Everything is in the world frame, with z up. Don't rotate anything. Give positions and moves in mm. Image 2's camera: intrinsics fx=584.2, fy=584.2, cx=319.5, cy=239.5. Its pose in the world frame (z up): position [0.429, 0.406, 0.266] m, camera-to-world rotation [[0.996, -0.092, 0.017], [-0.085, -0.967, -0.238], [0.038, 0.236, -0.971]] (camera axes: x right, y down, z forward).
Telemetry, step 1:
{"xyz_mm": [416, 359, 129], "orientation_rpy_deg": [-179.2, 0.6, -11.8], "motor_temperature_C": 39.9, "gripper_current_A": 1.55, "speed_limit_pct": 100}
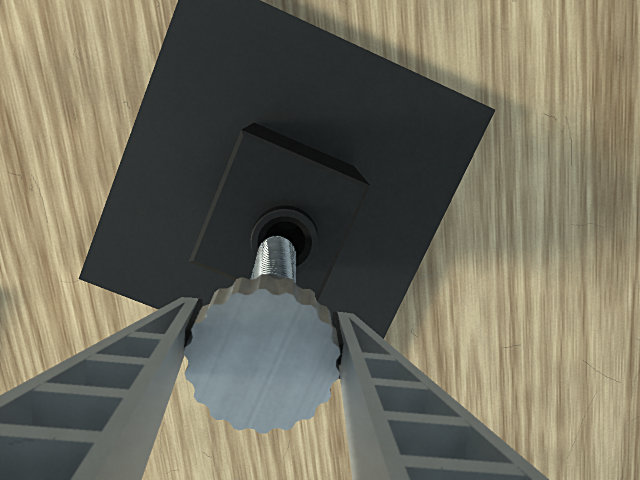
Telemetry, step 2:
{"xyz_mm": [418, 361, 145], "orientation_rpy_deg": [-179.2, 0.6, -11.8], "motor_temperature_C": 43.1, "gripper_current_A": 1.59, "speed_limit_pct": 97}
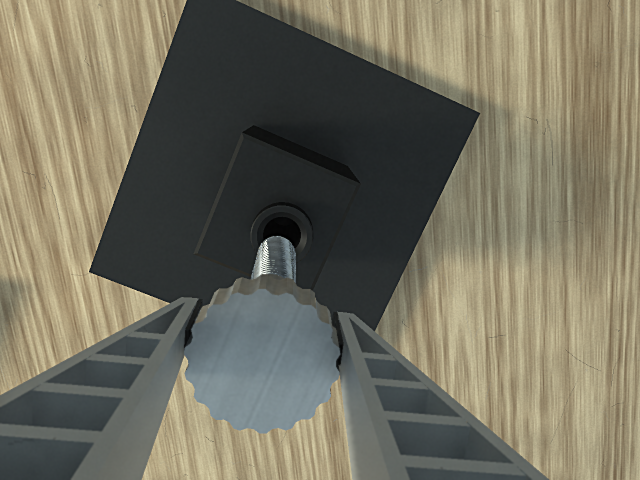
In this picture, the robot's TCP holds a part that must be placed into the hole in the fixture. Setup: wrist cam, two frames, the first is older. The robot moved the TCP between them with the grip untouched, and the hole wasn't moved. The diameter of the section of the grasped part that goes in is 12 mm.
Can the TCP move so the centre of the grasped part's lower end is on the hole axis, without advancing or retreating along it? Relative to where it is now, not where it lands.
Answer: [1, 2, 0]
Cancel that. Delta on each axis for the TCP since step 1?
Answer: [2, 2, 16]
